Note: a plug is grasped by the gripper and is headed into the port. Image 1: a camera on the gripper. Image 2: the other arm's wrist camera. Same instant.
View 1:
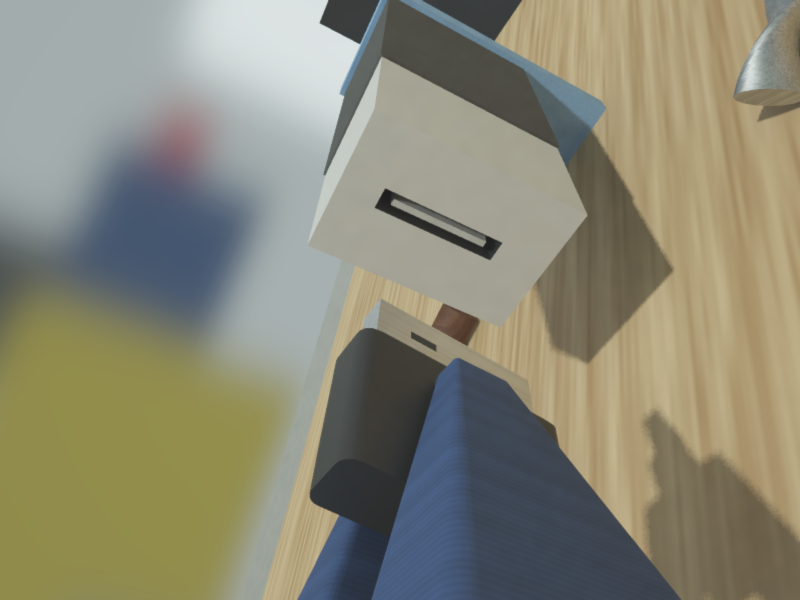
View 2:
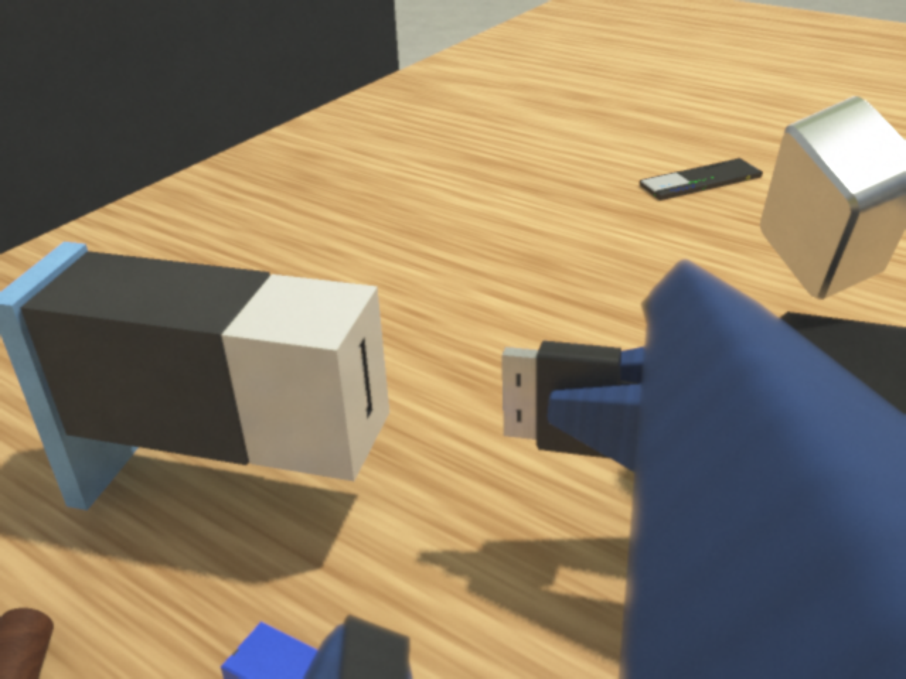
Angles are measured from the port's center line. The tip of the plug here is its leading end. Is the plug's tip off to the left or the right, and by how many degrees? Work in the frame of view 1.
The right, 2°
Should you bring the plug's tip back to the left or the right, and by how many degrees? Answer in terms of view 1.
The left, 2°
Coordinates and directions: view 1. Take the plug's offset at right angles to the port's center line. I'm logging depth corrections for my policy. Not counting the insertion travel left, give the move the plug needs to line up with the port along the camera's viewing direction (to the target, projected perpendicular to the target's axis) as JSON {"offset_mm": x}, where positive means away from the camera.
{"offset_mm": 1.9}
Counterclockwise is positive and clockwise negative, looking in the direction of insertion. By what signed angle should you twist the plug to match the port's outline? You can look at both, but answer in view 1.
+6°
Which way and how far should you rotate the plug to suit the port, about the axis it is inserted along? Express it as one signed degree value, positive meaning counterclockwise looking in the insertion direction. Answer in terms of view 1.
+6°
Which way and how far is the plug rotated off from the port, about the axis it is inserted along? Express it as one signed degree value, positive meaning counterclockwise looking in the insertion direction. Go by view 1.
-6°
